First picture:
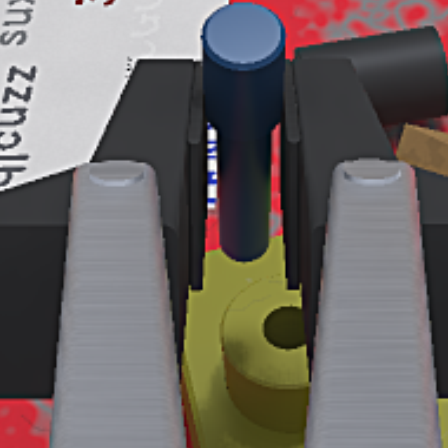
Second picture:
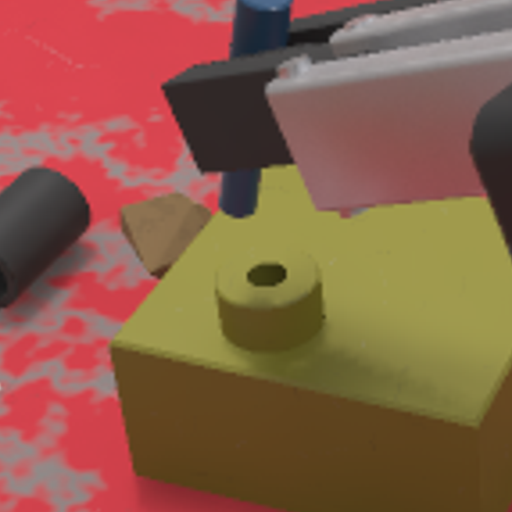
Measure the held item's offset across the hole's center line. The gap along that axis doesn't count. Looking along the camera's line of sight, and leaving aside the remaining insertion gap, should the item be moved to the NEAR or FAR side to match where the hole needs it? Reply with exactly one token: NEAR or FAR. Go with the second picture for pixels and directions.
FAR
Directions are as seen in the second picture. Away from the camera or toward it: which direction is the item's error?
Toward the camera.
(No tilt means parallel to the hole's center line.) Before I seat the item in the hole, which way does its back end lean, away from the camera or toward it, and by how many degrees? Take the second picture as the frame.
Toward the camera, by 5 degrees.
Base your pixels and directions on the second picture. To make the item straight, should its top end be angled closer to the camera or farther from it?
It should be angled farther from the camera.
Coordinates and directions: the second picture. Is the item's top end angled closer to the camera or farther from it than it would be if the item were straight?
It's angled closer to the camera.
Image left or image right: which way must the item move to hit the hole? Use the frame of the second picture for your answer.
Image right
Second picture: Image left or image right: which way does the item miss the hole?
Image left
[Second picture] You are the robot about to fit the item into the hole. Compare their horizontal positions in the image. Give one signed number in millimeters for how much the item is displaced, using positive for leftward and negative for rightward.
+3.5 mm
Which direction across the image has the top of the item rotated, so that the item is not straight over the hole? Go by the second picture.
Right
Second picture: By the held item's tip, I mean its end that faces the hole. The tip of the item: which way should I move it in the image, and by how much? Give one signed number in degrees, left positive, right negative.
-11°
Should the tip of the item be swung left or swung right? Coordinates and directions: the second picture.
It should be swung right.
